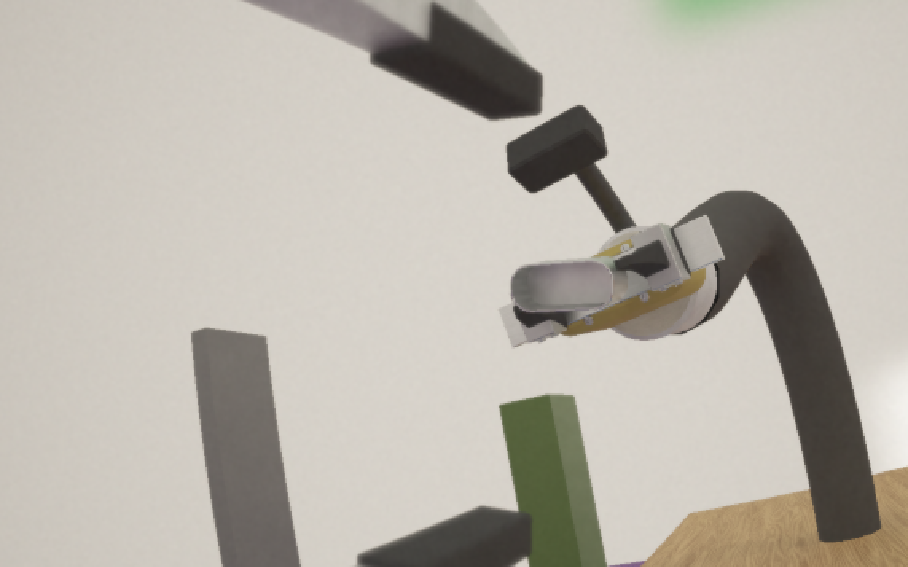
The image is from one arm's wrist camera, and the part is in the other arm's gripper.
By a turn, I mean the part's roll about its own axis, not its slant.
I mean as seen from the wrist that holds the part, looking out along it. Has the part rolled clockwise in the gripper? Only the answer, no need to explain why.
no

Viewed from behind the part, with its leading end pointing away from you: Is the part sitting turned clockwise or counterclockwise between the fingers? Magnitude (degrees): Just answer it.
counterclockwise, 19°
